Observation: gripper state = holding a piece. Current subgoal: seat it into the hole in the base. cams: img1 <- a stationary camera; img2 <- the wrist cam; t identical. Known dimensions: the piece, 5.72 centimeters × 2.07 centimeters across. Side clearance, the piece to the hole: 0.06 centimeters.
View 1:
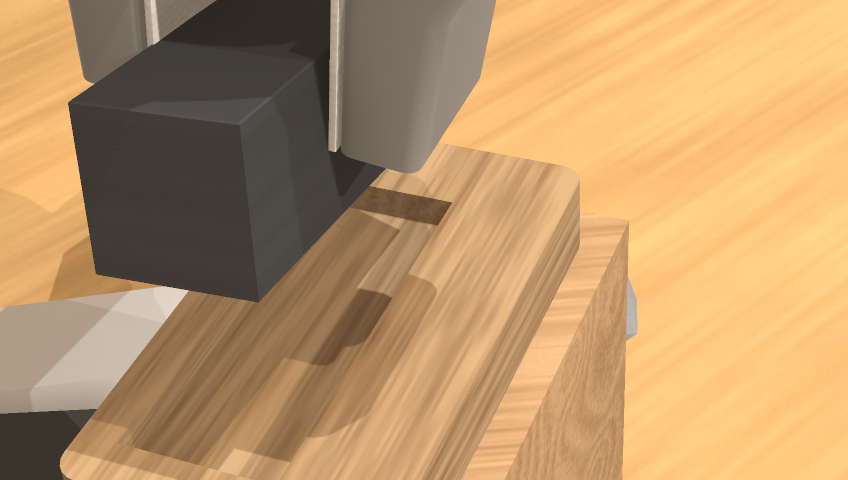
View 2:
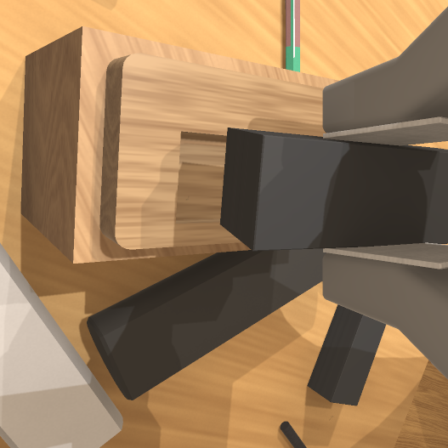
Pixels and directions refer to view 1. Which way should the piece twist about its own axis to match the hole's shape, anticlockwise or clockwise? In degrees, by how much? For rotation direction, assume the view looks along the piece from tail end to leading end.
1° clockwise
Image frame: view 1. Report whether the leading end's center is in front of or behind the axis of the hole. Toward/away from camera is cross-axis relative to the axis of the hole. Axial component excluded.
in front
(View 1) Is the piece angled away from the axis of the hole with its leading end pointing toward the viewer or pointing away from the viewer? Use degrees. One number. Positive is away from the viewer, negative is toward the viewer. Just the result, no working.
-10
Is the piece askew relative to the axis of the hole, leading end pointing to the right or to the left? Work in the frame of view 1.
left
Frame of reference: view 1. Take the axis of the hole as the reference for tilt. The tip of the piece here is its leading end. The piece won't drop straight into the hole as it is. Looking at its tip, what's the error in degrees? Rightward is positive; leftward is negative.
-2°
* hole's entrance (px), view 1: (298, 313)
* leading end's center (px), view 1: (290, 180)
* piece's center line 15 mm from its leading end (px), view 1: (280, 68)
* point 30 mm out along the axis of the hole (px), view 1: (271, 131)
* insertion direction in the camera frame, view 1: [0.06, 0.78, 0.63]
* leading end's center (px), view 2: (340, 181)
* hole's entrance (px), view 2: (282, 181)
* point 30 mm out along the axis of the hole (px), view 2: (354, 194)
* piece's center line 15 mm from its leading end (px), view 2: (374, 192)
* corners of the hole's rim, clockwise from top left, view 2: (180, 131), (363, 148), (357, 217), (175, 223)
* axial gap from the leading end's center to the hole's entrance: 23.6 mm
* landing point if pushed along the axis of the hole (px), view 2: (286, 172)
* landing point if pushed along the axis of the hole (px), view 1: (310, 321)
